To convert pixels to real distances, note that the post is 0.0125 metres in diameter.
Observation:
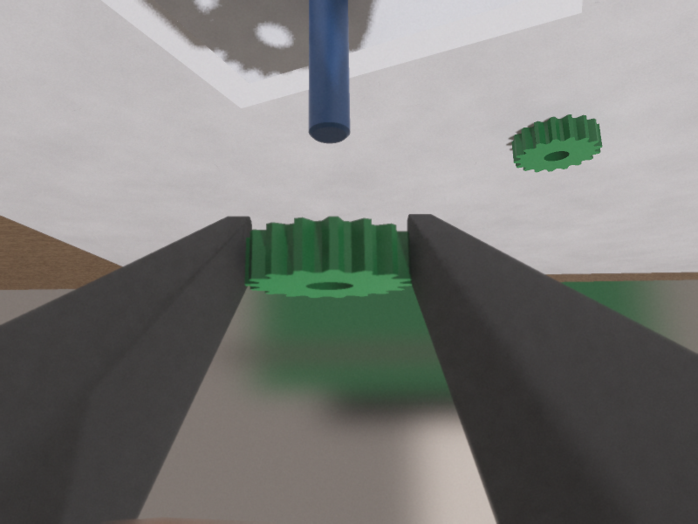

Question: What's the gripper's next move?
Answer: It's lined up and straight, so slide it straight on.

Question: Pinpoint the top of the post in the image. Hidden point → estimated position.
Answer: (329,135)

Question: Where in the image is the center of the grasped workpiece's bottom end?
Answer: (329,241)

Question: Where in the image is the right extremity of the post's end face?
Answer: (346,135)

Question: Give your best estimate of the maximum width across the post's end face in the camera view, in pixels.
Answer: 35 px

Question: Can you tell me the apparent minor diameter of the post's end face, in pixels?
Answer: 16 px

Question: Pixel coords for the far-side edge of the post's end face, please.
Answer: (329,143)

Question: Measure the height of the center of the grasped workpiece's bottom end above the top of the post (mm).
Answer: 32.6 mm

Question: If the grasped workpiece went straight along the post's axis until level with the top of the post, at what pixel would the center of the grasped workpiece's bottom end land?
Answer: (328,135)
